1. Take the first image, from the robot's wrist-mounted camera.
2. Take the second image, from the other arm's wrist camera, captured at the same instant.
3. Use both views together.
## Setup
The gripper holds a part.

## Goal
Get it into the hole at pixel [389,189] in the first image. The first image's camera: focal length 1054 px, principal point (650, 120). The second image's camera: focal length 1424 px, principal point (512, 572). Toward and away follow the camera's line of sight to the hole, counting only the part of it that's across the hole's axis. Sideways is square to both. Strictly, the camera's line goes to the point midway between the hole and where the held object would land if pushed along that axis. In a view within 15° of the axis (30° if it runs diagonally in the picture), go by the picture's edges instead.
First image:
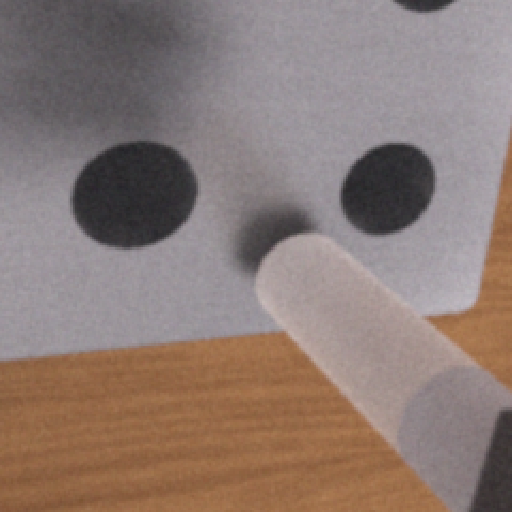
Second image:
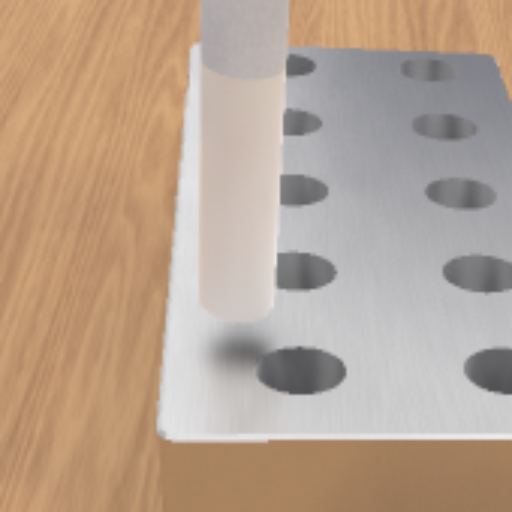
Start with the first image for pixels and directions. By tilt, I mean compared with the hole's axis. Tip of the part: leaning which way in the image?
Left
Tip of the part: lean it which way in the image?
Right
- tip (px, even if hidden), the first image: (298, 273)
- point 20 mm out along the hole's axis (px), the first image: (450, 246)
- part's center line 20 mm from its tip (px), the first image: (362, 334)
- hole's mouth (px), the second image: (301, 370)
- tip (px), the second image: (236, 304)
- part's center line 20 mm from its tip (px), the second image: (239, 194)
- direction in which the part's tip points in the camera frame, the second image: [-0.15, 0.74, 0.66]
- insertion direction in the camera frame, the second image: [-0.09, 0.77, 0.63]
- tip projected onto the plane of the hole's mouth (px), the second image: (237, 327)
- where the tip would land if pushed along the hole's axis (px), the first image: (287, 259)
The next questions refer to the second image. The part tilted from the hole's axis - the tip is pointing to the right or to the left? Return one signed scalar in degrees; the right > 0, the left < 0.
-3
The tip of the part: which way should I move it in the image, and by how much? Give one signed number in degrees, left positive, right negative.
-3°
